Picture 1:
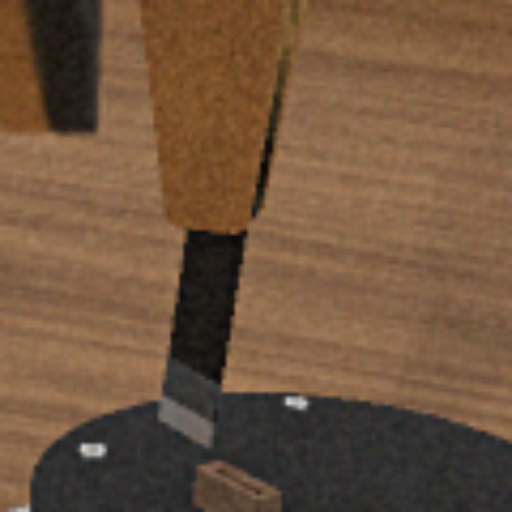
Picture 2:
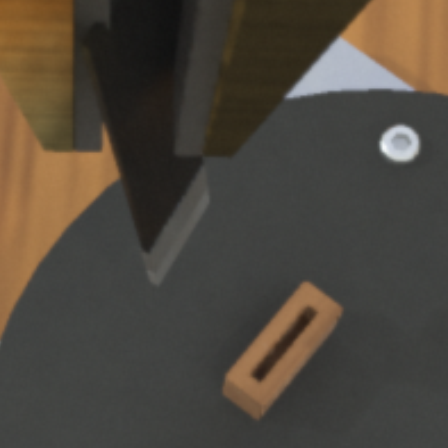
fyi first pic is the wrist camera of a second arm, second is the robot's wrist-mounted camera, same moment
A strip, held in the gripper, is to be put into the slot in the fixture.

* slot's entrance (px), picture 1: (239, 480)
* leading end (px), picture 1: (185, 432)
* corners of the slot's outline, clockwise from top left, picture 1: (213, 469), (220, 467), (265, 491), (258, 493)
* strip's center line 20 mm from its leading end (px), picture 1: (205, 303)
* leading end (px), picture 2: (179, 241)
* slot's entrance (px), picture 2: (284, 342)
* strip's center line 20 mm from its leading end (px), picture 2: (164, 164)
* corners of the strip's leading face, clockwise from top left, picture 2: (200, 197), (209, 202), (158, 285), (150, 281)
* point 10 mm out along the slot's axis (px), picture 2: (297, 310)
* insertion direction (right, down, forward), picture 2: [0.03, 0.19, 0.98]
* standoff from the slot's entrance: 11 mm
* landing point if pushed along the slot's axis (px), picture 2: (175, 282)
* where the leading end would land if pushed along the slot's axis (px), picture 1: (179, 503)
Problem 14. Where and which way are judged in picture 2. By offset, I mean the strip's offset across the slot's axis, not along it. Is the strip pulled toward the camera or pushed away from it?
pushed
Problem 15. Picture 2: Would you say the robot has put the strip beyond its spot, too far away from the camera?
Yes
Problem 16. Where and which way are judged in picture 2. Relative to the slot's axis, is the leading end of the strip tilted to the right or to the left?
right
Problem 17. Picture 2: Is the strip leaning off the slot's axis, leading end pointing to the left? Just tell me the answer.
no
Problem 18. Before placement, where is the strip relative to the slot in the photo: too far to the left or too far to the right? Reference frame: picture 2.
It's too far to the left.
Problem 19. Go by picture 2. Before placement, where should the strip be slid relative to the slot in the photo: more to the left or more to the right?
It should be slid more to the right.
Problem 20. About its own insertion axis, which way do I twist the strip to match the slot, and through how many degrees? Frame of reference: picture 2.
Clockwise, through 8 degrees.
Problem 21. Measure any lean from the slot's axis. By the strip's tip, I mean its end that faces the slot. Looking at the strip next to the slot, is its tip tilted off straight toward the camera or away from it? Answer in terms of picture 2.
Its tip is tilted off away from the camera.
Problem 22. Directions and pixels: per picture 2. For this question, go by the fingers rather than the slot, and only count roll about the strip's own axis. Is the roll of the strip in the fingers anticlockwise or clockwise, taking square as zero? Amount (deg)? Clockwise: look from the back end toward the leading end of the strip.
30° clockwise
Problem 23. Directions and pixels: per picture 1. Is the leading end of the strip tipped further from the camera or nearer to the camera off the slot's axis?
further
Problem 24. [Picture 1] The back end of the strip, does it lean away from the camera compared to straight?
No
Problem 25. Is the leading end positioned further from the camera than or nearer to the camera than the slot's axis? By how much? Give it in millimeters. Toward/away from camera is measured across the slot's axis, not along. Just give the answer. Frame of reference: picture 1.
11 mm nearer
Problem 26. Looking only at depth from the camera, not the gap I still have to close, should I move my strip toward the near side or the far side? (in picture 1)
Toward the far side.
